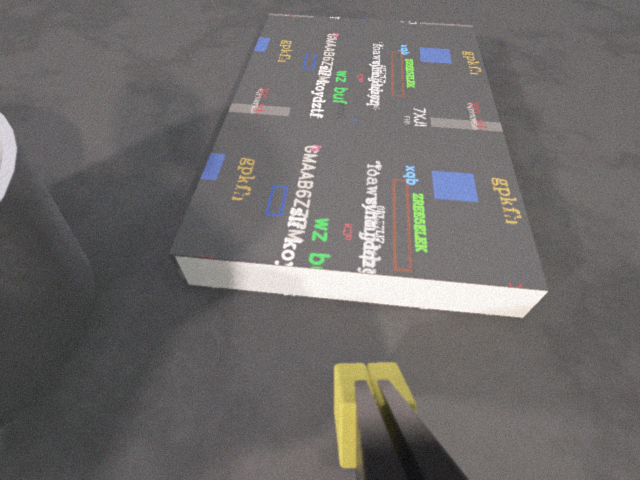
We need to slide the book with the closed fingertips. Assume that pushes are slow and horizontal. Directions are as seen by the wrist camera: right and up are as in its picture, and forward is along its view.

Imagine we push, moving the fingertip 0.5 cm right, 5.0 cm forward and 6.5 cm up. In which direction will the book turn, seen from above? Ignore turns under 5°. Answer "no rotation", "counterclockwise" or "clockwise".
no rotation

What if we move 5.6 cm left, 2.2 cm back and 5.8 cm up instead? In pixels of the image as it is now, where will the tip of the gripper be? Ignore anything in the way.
(164, 203)

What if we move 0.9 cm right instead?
(394, 390)
